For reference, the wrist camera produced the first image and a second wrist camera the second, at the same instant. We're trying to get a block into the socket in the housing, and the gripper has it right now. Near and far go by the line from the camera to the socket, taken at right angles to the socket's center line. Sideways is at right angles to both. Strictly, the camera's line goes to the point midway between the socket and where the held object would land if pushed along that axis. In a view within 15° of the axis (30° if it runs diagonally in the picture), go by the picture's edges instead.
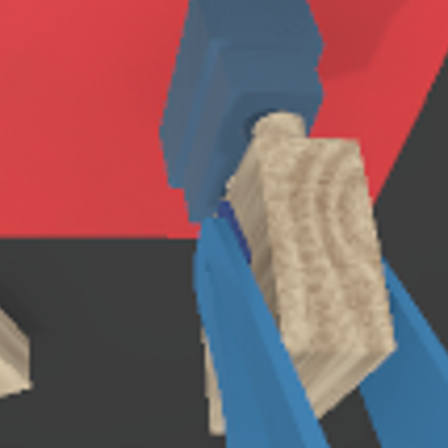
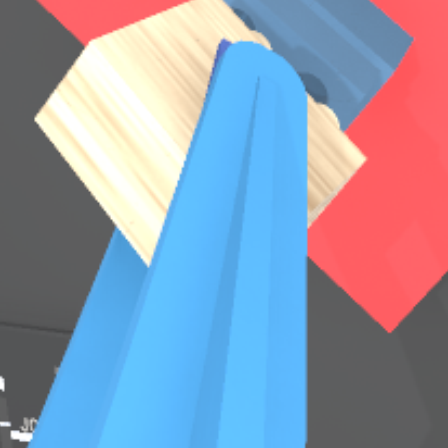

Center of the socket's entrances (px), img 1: x=254, y=162
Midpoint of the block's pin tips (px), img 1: x=263, y=153
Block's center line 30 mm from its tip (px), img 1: x=287, y=324
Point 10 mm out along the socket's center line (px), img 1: x=265, y=209
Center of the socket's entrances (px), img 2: x=269, y=62
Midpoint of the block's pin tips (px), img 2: x=287, y=88
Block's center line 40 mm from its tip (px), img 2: x=148, y=178
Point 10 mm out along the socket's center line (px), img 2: x=247, y=87
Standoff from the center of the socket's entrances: 2.6 mm
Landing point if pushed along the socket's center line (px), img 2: x=292, y=81
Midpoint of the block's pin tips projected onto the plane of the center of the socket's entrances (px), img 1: x=260, y=141
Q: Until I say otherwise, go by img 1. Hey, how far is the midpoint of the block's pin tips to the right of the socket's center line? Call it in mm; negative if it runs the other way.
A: 1.9
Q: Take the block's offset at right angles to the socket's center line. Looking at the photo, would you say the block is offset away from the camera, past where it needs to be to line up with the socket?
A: No
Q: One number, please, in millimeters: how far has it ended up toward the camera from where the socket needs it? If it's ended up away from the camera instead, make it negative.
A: +4.9 mm
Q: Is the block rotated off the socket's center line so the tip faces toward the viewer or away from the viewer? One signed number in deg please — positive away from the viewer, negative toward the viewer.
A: -9
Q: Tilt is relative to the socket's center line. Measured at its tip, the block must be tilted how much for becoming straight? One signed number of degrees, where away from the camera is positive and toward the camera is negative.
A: +9°
